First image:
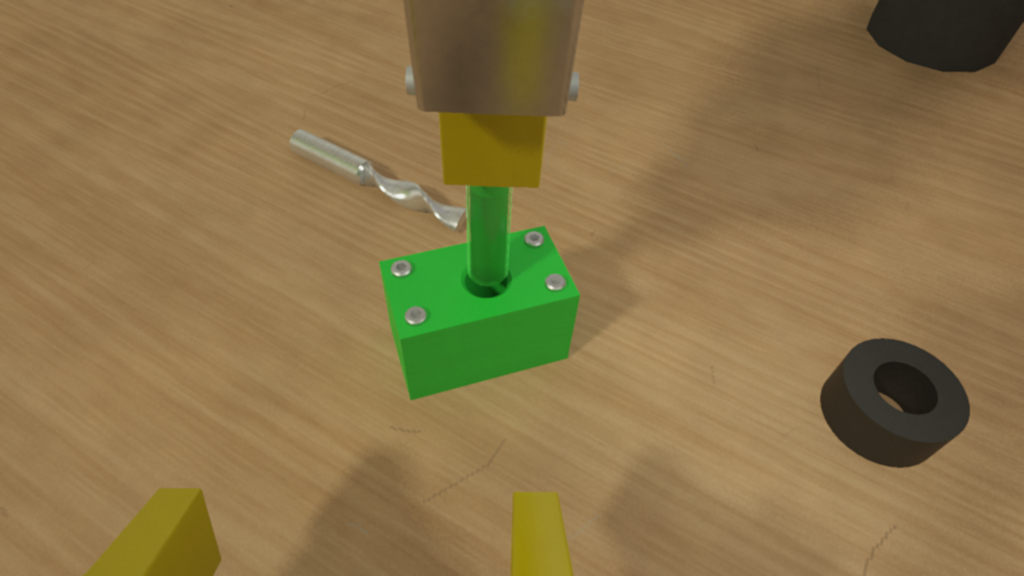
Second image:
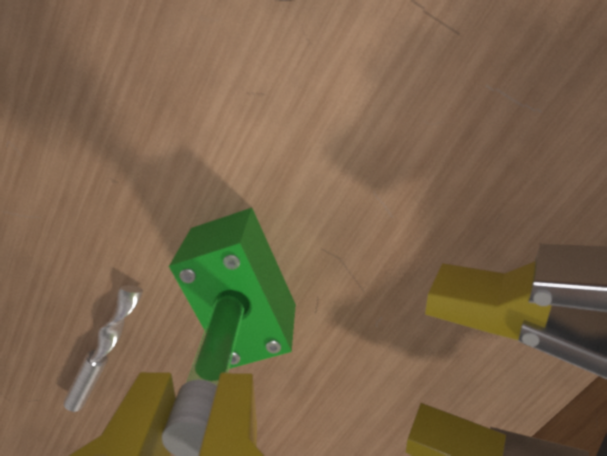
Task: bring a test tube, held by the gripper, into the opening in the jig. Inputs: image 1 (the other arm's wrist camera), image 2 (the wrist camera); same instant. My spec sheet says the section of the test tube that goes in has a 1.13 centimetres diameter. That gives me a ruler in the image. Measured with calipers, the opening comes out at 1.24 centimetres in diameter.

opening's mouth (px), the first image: (486, 278)
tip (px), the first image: (487, 272)
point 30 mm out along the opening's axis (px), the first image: (487, 200)
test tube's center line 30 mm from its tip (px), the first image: (489, 192)
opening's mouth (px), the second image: (232, 305)
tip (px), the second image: (229, 307)
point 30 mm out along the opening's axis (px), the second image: (216, 360)
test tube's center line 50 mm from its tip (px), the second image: (196, 413)
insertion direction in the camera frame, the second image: [0.03, -0.43, 0.90]
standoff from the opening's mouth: 1.5 mm
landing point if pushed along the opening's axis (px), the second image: (229, 305)
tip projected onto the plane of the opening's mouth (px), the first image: (487, 275)
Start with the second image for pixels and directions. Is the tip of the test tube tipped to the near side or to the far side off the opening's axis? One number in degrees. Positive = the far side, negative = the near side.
0
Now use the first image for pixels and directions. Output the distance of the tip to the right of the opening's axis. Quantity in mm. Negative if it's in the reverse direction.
0.4
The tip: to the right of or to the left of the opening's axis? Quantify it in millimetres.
right, 0.4 mm
